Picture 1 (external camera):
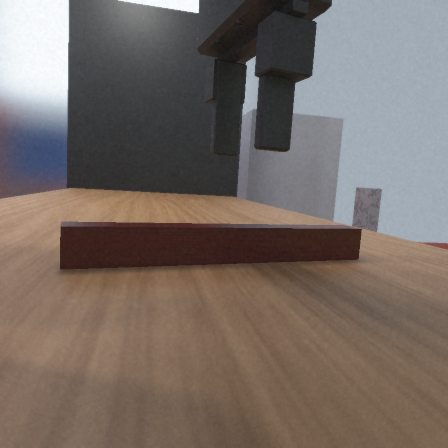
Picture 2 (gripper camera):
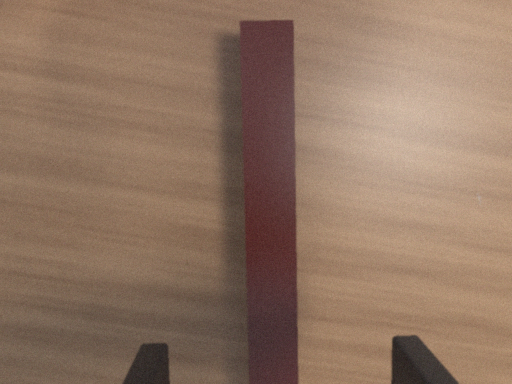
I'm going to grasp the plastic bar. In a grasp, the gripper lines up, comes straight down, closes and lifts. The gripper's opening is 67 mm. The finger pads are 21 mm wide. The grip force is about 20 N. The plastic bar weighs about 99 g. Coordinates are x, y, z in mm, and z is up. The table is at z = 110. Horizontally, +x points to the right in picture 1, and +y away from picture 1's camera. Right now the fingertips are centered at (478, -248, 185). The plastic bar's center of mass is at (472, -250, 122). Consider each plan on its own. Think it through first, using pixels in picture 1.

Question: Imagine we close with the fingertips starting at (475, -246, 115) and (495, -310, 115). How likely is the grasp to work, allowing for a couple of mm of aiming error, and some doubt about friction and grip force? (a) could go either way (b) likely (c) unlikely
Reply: Open fingertips: (232, 252) and (272, 278)
Their height above the table: 5 mm
Way in: a finger hits the plastic bar at (219, 223).
Answer: c

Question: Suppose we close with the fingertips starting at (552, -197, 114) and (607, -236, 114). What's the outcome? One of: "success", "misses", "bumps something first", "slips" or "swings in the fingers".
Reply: Open fingertips: (322, 247) and (409, 261)
Their height above the table: 4 mm
Way in: clear.
The fingers overlap it by 20 mm from their tips.
They meet a corner or a slope.
That's too steep for friction to hold.
Answer: slips

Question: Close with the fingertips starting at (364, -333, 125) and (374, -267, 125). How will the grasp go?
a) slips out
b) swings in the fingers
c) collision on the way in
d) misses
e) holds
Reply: Open fingertips: (1, 252) and (80, 233)
Their height above the table: 15 mm
Way in: clear.
The fingers overlap it by 9 mm from their tips.
They meet a corner or a slope.
That's too steep for friction to hold.
Answer: a
